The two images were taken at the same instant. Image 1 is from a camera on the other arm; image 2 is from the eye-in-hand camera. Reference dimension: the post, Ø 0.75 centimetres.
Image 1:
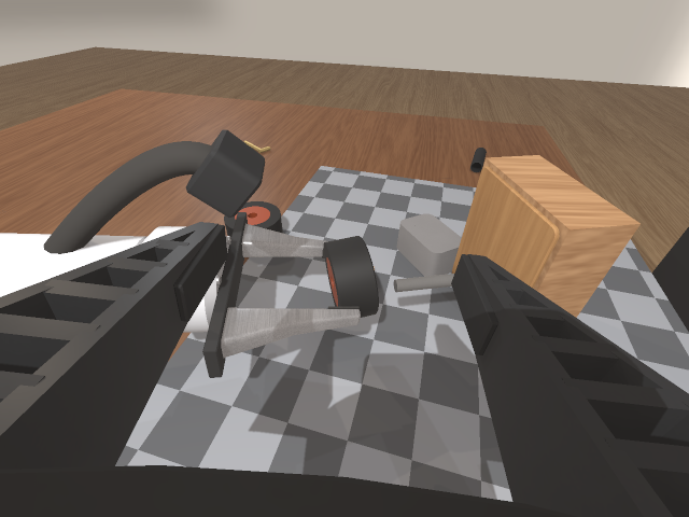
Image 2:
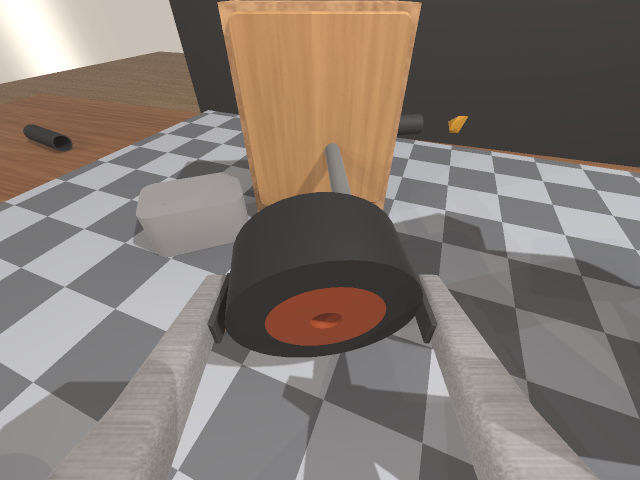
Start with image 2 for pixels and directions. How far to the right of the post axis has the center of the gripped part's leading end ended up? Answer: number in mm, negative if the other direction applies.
-11.2

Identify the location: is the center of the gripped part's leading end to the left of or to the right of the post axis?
left

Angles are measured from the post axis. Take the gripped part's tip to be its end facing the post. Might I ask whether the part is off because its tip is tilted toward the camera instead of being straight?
Yes

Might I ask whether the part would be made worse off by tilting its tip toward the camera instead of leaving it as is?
Yes

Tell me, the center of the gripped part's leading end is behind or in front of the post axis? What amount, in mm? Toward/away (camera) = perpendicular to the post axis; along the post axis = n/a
in front, 2.0 mm

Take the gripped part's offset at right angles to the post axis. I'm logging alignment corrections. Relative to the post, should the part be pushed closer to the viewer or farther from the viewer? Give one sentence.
It should be pushed farther from the viewer.

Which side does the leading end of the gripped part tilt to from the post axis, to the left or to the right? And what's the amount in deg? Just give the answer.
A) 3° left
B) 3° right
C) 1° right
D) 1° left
A

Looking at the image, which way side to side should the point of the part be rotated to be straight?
Right
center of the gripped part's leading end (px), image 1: (366, 274)
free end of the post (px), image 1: (395, 285)
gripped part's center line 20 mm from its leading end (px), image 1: (334, 281)
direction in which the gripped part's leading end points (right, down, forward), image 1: [0.97, -0.20, 0.13]
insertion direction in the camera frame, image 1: [0.99, -0.09, 0.14]
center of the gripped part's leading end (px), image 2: (316, 254)
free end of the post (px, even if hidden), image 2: (347, 224)
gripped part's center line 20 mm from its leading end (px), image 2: (325, 315)
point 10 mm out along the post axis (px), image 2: (351, 244)
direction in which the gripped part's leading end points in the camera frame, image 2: [-0.13, -0.73, 0.67]
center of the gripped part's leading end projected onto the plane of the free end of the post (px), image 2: (314, 224)
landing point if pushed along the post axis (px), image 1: (390, 272)

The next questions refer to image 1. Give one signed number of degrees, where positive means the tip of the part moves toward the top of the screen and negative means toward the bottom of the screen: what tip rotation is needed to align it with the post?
-7
